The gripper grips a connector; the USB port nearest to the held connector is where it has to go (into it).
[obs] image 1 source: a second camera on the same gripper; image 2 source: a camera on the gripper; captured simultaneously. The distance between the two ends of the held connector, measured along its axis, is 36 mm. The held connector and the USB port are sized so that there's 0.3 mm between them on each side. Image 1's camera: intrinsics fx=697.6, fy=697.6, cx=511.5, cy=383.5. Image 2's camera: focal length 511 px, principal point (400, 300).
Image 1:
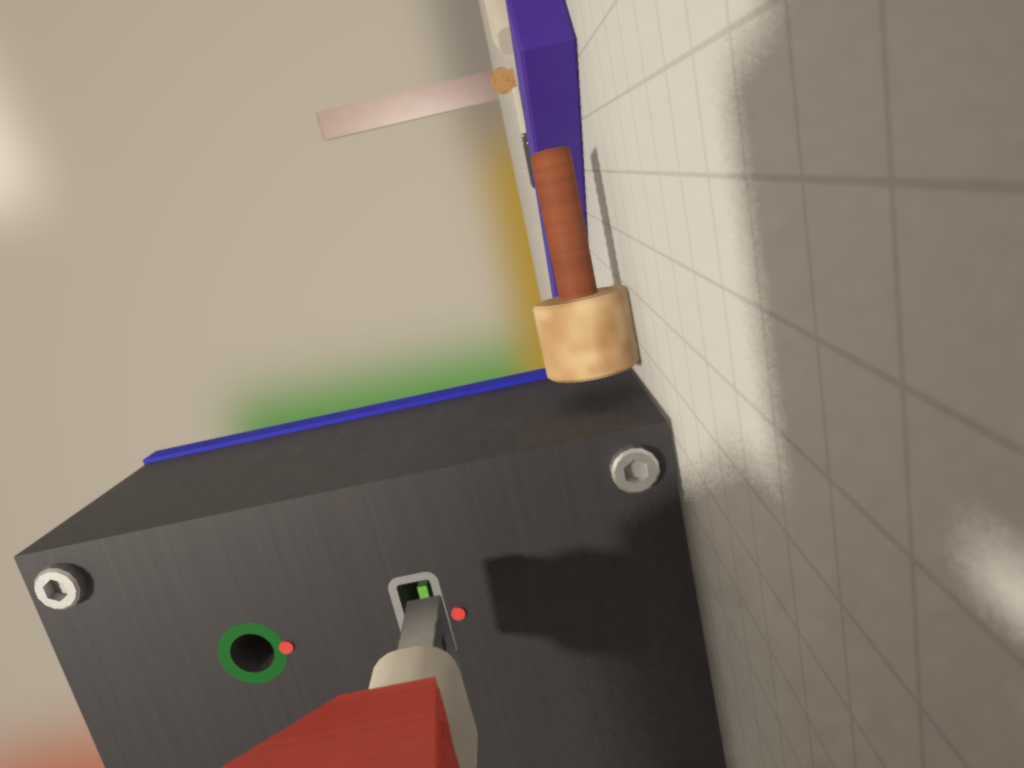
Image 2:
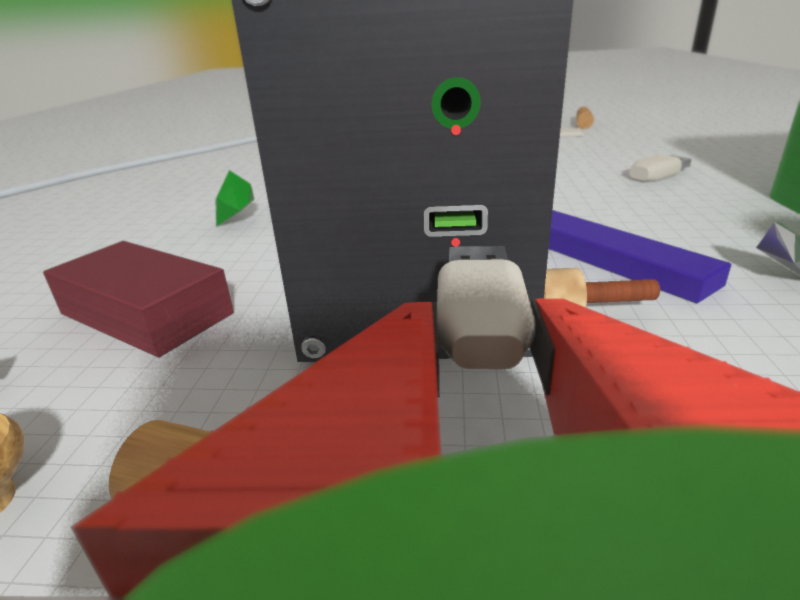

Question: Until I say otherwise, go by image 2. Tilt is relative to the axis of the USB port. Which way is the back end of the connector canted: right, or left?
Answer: It's canted left.
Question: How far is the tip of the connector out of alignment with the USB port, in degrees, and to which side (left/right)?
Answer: 3 degrees, right
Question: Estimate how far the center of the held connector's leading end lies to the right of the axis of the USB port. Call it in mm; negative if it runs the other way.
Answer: +3
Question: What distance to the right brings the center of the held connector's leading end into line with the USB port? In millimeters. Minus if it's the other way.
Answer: -3
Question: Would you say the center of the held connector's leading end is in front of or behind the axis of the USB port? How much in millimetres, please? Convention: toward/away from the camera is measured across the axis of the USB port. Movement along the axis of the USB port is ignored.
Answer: 5 mm behind
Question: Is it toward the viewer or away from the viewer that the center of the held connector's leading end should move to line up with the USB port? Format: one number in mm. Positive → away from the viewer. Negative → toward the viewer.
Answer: -5
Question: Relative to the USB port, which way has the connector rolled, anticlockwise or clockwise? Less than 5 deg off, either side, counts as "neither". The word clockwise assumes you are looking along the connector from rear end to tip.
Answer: neither
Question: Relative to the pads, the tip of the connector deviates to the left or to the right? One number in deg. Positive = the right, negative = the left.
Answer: +3
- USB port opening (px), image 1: (423, 619)
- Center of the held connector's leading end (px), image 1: (435, 636)
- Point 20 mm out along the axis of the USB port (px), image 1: (402, 716)
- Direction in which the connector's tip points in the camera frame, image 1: [-0.02, -0.29, 0.96]
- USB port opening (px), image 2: (455, 221)
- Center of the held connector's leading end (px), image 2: (476, 255)
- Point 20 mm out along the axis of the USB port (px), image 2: (462, 256)
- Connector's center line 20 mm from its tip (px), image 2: (481, 300)
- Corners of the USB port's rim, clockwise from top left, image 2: (428, 211), (482, 209), (482, 230), (429, 231)
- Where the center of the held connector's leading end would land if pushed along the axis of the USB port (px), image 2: (471, 236)
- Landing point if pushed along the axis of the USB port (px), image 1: (443, 591)
